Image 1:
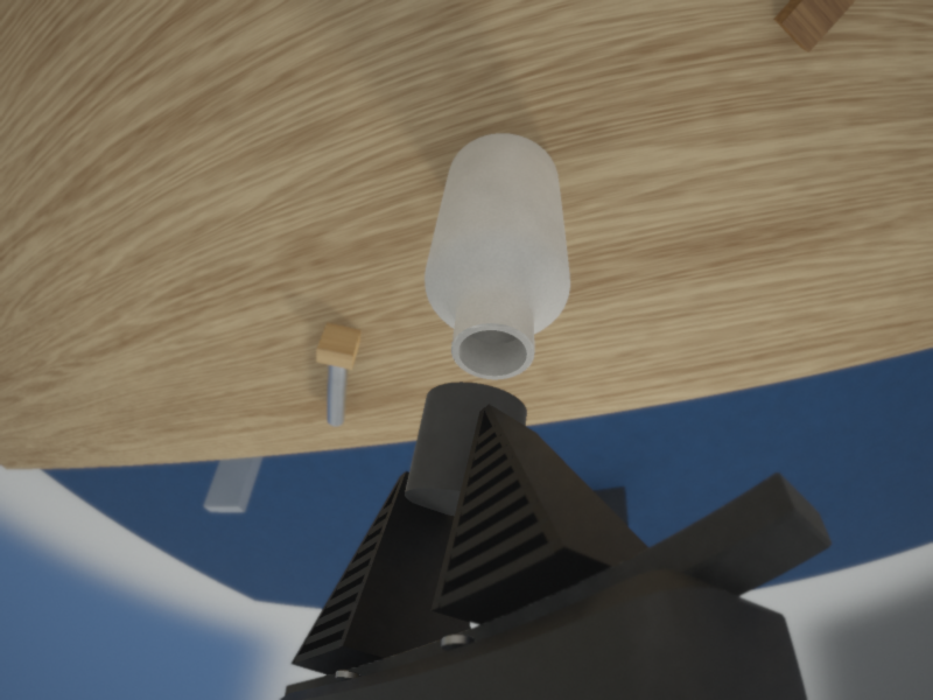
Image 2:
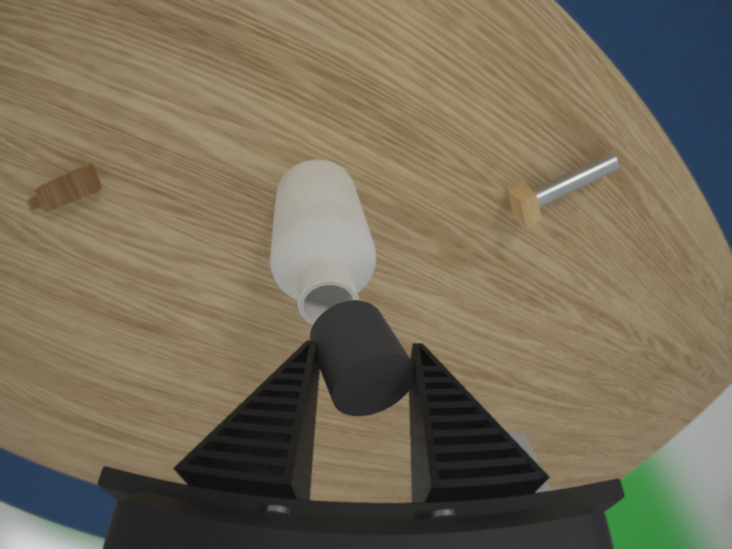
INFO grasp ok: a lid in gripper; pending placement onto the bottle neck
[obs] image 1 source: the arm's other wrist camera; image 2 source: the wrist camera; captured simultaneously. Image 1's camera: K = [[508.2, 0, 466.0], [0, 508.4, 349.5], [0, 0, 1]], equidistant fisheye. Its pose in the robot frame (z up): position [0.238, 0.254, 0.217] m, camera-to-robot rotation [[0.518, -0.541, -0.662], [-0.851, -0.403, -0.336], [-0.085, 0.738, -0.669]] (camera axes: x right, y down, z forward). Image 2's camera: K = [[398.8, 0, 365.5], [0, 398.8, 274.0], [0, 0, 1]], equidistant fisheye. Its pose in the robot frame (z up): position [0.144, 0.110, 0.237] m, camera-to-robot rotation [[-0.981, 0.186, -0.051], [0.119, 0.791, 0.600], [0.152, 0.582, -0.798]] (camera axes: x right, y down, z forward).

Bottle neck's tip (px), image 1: (492, 354)
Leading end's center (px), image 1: (476, 406)
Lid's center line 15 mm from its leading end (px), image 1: (466, 461)
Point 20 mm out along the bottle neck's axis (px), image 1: (488, 416)
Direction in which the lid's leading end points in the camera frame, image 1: [0.16, -0.84, 0.51]
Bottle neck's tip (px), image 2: (328, 305)
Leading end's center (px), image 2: (346, 331)
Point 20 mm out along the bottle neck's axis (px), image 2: (333, 344)
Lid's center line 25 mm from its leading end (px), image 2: (373, 384)
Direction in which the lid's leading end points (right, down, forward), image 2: [-0.34, -0.51, 0.79]
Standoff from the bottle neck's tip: 1.4 cm
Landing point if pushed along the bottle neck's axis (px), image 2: (342, 304)
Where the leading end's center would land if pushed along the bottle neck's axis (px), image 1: (480, 362)
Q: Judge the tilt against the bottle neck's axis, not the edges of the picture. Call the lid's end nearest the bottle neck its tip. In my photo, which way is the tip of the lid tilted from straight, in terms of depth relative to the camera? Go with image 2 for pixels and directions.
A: Away from the camera
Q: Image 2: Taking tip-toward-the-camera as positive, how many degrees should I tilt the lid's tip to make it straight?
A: 2 degrees
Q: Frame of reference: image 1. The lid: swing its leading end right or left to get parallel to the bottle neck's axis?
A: Left
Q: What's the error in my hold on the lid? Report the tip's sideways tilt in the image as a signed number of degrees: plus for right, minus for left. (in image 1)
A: 4°
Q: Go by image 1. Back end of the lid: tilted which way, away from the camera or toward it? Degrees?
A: Away from the camera, 11°
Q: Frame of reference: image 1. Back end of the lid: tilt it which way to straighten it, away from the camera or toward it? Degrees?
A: Toward the camera, 11°
